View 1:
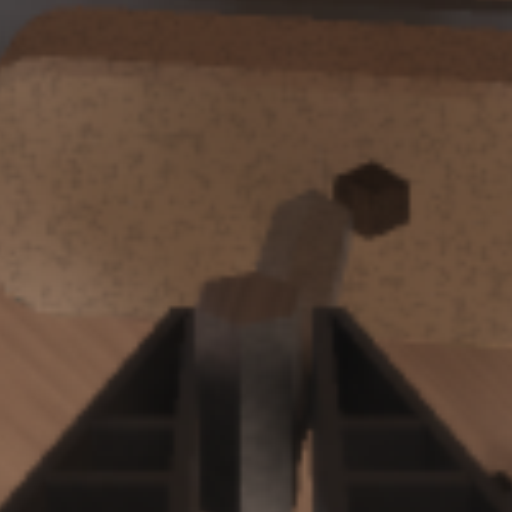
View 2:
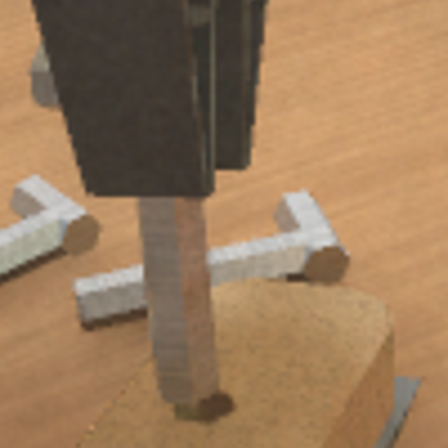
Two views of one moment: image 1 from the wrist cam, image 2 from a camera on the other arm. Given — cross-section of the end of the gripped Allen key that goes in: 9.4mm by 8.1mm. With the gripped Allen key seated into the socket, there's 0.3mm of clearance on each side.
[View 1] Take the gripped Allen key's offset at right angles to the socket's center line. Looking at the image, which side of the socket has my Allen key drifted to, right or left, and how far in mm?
Left, 5.7 mm
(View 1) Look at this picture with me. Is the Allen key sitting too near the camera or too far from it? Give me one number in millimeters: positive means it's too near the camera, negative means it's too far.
-1.0 mm
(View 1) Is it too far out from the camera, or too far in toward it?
Too far out from the camera, 1.0 mm.
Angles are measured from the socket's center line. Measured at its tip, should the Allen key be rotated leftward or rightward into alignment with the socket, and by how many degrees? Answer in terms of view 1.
Leftward, 2°
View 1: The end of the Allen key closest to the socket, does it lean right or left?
It leans right.
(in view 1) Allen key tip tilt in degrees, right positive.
2
